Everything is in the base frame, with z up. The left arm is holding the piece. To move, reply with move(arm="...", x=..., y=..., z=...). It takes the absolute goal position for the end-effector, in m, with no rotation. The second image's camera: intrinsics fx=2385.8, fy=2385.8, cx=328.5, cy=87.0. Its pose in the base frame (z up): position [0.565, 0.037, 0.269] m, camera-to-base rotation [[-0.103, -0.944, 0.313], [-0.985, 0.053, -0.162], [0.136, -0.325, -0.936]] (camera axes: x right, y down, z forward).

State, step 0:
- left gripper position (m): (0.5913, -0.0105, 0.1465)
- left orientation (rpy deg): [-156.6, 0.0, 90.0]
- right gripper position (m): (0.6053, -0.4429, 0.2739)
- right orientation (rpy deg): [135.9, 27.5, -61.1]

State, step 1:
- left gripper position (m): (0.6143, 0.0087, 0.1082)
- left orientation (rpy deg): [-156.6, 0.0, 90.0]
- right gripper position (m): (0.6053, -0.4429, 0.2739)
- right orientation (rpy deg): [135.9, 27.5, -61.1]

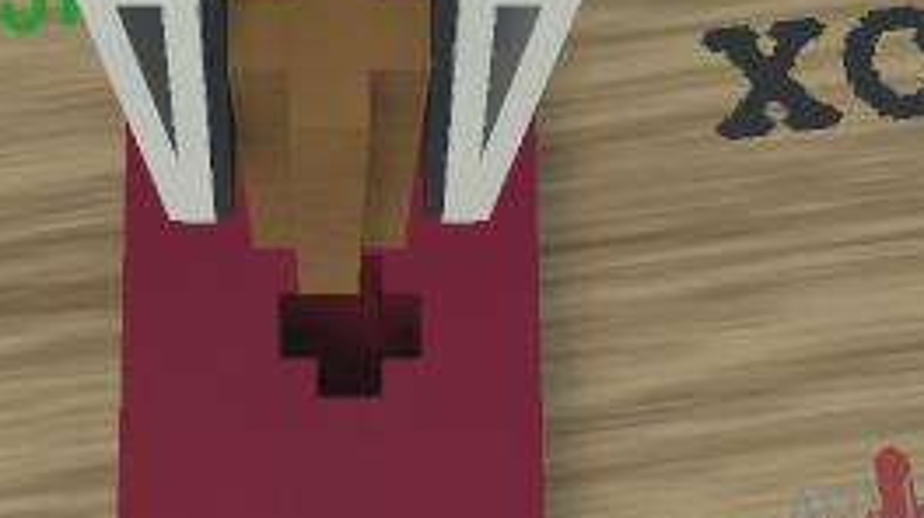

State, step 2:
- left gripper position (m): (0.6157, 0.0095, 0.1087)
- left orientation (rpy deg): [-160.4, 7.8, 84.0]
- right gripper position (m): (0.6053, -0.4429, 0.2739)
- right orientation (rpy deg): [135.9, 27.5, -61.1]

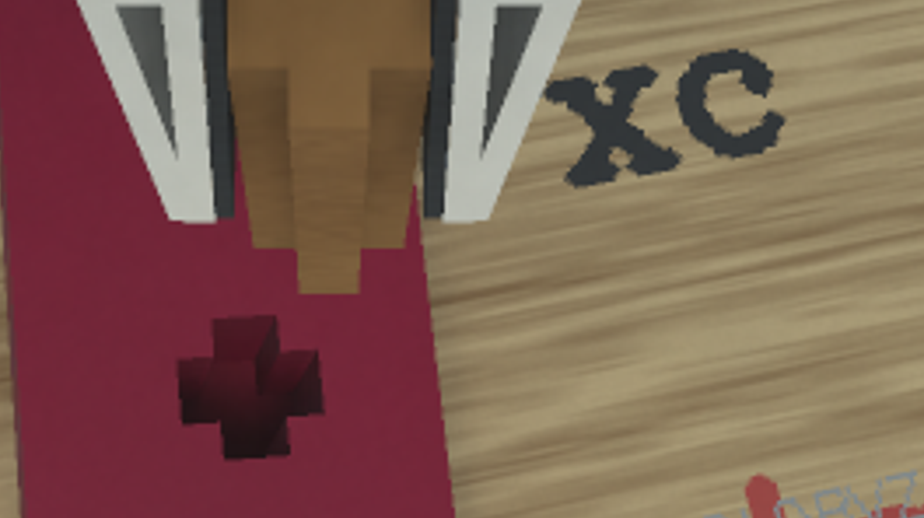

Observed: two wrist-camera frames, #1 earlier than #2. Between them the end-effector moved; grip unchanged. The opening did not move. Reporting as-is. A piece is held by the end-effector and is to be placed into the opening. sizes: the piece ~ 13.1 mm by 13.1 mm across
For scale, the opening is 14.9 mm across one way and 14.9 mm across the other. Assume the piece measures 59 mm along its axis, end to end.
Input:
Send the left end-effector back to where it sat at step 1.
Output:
move(arm="left", x=0.6143, y=0.0087, z=0.1082)
